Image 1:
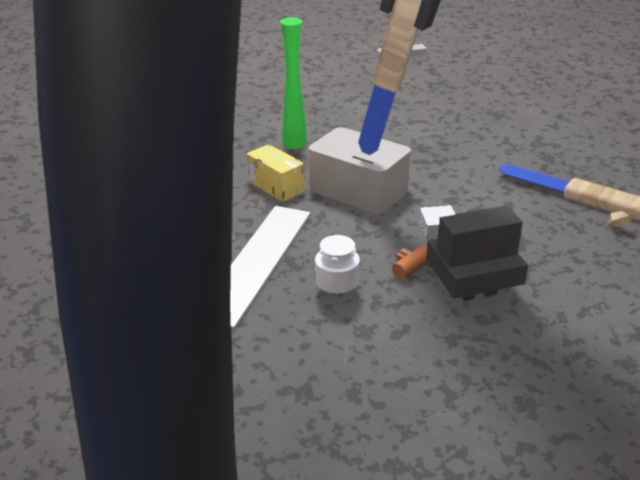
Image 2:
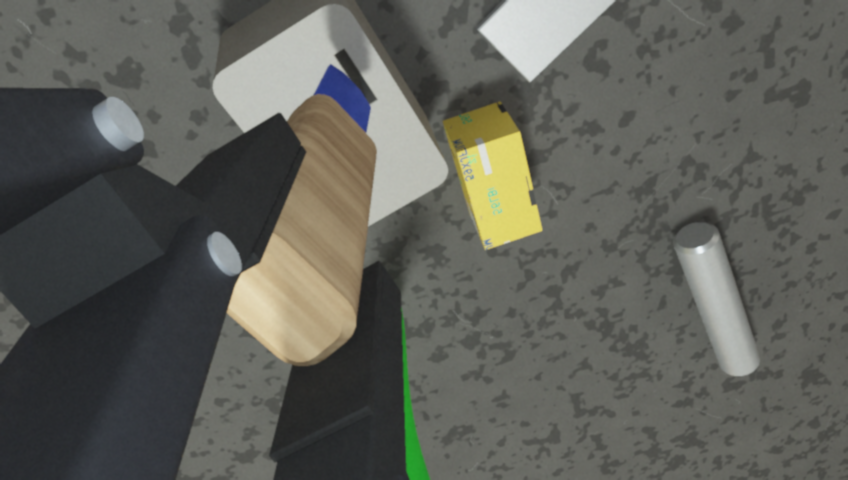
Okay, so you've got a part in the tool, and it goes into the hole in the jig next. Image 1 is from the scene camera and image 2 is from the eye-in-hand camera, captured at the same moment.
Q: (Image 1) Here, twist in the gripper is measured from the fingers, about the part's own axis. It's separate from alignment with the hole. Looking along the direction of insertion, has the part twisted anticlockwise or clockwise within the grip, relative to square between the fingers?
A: anticlockwise
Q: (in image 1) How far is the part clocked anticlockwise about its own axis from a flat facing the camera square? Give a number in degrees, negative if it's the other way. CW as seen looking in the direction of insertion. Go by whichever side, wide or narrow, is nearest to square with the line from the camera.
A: -12
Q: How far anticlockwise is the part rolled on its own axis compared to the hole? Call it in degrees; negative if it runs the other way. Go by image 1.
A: 11
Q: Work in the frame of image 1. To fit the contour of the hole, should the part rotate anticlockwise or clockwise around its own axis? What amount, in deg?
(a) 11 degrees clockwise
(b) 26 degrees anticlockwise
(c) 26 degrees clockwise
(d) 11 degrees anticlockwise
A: a
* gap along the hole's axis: 6 mm
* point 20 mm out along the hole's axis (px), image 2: [362, 101]
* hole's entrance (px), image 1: [362, 159]
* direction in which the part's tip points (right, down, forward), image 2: [-0.02, -0.40, 0.92]
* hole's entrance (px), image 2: [356, 77]
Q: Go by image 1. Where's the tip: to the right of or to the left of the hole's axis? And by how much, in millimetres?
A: 2 mm right
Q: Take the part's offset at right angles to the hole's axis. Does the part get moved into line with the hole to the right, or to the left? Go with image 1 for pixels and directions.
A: left
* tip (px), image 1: [365, 153]
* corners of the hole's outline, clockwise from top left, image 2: [334, 55], [344, 48], [377, 99], [367, 105]
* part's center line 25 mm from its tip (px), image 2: [345, 98]
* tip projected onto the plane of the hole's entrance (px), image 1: [365, 159]
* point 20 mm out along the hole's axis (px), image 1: [363, 139]
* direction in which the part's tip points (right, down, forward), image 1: [-0.21, 0.75, 0.62]
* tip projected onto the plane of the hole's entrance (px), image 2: [349, 75]
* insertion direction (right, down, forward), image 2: [-0.17, -0.55, 0.82]
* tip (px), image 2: [351, 82]
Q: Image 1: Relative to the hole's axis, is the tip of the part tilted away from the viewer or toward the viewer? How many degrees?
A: 5 degrees away
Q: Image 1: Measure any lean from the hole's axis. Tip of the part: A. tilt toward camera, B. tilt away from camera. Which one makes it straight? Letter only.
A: A
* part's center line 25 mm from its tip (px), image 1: [372, 129]
